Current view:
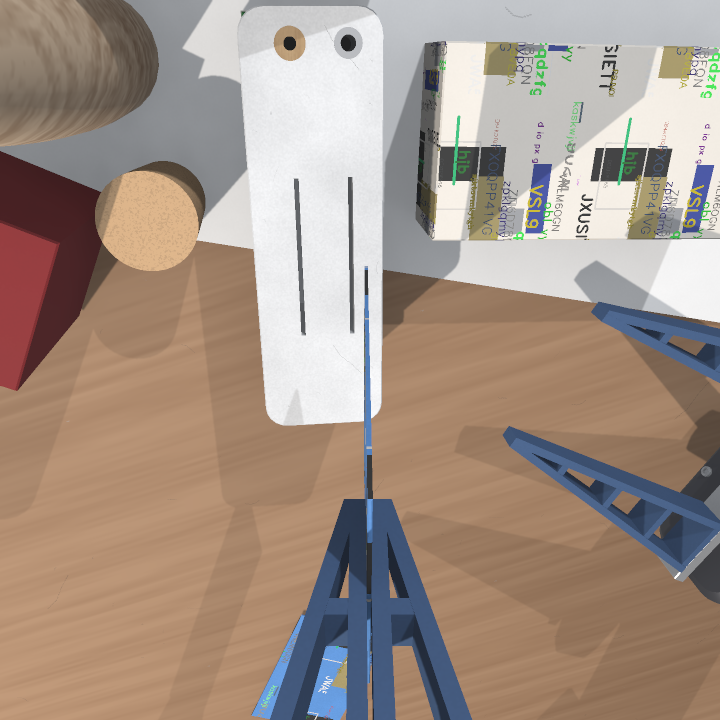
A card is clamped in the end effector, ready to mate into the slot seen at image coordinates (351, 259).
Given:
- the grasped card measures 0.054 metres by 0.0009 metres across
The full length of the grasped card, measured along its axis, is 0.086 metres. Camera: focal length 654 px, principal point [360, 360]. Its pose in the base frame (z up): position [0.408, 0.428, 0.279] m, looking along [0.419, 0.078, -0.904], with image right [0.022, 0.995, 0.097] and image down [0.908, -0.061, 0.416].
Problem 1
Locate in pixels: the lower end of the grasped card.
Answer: [365, 349]

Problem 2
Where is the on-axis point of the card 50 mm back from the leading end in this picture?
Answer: [367, 467]

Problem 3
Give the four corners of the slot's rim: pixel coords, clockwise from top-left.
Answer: [347, 179], [352, 179], [354, 331], [350, 331]

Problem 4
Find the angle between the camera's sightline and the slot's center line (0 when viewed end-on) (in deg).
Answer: 17 deg

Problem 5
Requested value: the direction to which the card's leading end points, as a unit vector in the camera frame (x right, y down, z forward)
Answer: [0.00, -0.56, 0.83]

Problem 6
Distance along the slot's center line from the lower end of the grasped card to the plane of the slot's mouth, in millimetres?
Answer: 41.5 mm

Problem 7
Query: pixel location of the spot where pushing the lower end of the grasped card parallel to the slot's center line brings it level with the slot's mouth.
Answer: [353, 301]

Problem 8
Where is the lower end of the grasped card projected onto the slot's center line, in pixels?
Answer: [363, 299]

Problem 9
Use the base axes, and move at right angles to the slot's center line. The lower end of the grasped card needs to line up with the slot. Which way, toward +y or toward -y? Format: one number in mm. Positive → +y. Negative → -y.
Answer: -0.2

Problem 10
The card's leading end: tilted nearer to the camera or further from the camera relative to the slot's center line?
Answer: Nearer

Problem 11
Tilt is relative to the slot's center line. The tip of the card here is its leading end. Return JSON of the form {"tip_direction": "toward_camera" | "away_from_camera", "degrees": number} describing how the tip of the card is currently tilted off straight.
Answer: {"tip_direction": "toward_camera", "degrees": 8}

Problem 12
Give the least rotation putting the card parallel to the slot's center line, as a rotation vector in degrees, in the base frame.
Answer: [-6, -9, 0]

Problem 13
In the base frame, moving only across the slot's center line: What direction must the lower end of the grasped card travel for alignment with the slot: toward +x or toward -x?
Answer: -x

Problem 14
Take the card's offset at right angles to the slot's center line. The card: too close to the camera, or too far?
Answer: Too far

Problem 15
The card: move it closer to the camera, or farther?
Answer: Closer

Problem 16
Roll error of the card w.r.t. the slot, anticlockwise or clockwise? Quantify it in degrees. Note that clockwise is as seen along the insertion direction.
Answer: 0 deg

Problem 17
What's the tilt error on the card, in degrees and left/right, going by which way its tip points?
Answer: 8° right
